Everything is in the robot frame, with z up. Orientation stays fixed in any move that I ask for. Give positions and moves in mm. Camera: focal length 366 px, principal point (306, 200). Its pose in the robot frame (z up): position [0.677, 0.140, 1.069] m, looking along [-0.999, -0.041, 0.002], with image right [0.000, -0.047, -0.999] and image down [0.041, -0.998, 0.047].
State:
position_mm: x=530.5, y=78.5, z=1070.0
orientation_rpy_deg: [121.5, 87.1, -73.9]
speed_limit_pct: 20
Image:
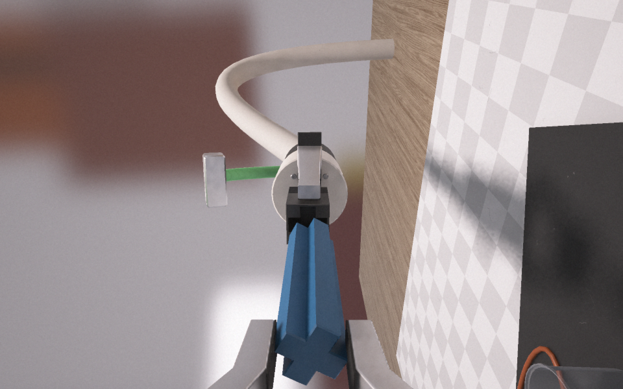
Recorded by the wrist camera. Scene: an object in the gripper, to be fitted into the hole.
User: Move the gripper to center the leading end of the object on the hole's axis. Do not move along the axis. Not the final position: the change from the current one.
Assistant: x=0.8, y=3.2, z=2.3
